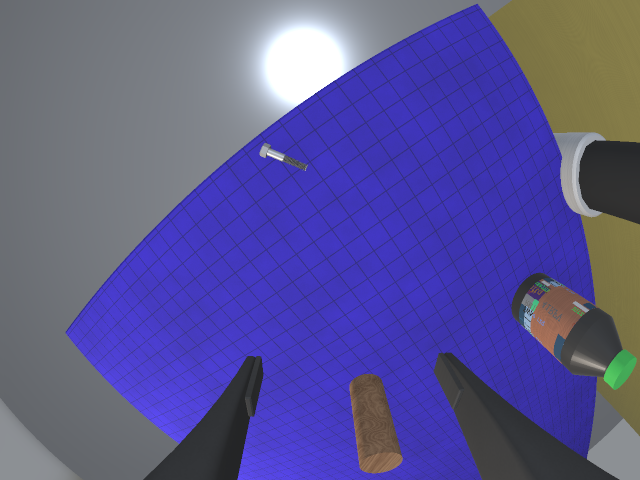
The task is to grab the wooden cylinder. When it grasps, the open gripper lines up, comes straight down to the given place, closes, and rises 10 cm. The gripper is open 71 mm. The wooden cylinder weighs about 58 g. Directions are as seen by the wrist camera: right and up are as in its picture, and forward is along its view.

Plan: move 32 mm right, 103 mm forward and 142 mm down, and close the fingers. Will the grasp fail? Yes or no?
Yes

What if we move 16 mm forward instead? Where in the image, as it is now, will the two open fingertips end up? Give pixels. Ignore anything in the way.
(269, 351) and (423, 349)

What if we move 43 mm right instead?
(372, 365) and (516, 349)

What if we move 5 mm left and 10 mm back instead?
(244, 375) and (433, 373)

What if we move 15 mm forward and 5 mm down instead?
(269, 362) and (422, 359)
